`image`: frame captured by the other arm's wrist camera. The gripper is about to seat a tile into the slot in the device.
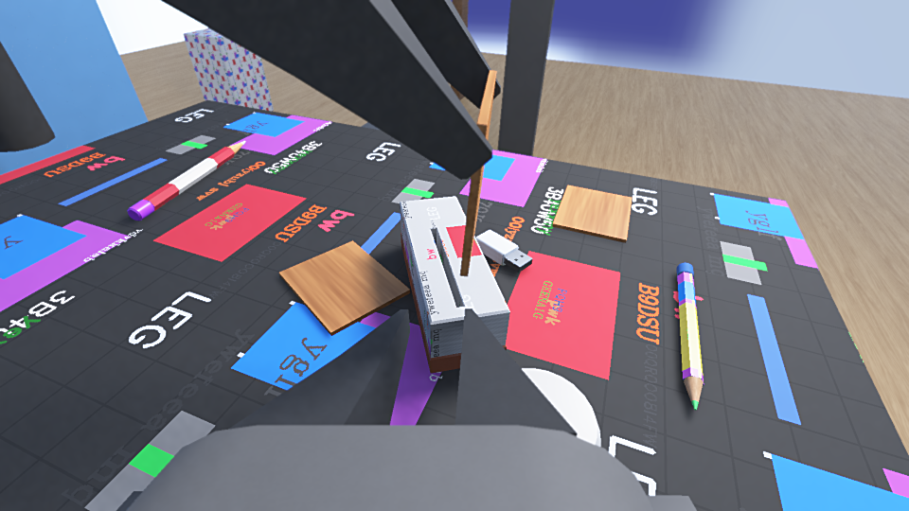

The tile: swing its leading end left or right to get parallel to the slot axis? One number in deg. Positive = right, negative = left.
+3

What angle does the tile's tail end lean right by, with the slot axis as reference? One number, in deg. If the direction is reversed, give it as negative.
+3

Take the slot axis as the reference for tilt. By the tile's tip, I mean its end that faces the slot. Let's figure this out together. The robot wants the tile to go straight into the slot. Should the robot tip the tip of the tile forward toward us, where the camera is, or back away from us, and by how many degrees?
Back away from us, 2 degrees.

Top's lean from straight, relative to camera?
2° away from the camera.

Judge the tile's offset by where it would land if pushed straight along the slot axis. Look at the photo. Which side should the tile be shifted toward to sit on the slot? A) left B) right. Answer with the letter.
A

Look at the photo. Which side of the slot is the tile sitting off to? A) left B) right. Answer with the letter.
B

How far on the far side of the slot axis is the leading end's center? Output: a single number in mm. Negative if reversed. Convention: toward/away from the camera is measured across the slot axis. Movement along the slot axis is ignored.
-27

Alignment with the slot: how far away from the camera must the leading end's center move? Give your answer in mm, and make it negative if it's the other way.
+27

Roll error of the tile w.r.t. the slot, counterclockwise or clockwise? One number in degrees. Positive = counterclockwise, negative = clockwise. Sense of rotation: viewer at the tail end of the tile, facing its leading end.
-20

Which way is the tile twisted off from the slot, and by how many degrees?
Clockwise, 20°

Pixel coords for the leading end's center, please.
(472, 227)

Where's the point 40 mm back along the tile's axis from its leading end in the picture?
(485, 119)

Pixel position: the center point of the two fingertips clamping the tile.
(487, 127)

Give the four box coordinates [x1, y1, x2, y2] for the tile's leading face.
[459, 190, 481, 277]

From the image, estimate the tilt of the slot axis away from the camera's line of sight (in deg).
51 degrees

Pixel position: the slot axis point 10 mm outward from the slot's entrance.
(445, 245)

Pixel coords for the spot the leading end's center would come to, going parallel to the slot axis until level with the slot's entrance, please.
(467, 303)

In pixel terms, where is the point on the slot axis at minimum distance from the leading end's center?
(446, 190)
